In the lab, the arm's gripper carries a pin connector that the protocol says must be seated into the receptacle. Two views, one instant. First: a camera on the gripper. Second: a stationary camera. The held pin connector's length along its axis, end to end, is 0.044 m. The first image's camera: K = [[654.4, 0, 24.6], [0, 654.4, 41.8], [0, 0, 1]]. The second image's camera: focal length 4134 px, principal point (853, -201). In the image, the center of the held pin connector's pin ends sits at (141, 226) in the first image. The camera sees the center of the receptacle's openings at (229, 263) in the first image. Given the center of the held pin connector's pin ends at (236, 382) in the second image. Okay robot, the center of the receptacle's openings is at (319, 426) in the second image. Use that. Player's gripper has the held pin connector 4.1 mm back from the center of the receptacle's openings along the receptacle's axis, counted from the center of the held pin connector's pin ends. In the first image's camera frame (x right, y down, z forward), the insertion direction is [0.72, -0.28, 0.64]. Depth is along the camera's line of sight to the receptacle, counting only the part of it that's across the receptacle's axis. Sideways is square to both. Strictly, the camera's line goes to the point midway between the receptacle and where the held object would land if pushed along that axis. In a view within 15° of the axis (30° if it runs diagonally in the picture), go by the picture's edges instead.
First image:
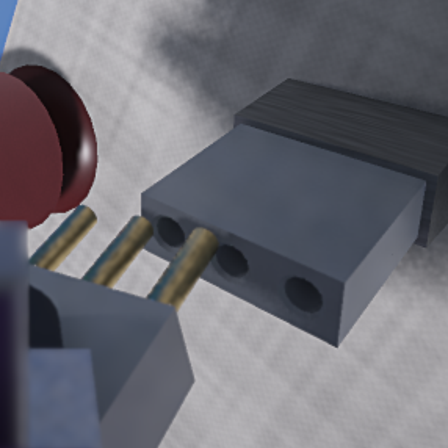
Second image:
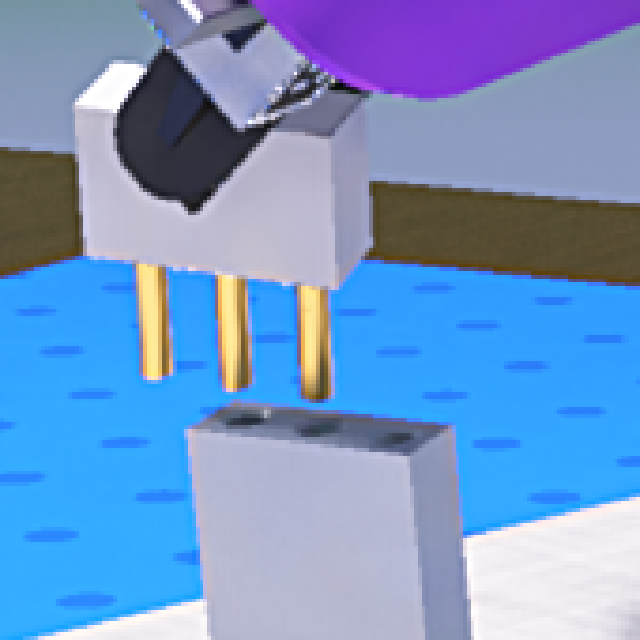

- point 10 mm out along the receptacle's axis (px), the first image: (196, 294)
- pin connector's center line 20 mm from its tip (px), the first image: (79, 304)
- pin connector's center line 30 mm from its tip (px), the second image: (225, 191)
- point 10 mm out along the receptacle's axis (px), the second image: (312, 358)
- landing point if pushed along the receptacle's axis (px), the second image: (239, 410)
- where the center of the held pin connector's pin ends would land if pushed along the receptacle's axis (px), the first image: (155, 216)

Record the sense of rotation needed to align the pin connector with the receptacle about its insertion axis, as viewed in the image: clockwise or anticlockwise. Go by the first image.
clockwise

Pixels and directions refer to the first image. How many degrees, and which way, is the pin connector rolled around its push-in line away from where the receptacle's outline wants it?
10° counterclockwise.

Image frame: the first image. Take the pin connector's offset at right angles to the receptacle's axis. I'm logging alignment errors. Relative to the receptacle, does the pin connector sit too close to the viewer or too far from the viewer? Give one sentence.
It sits too far from the viewer.

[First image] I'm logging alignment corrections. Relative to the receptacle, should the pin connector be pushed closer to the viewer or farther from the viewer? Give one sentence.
It should be pushed closer to the viewer.

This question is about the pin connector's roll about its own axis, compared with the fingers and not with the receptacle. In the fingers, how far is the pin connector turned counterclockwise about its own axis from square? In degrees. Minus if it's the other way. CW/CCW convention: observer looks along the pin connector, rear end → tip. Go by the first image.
11

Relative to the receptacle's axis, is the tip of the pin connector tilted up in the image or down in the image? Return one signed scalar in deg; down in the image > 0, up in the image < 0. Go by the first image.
-11
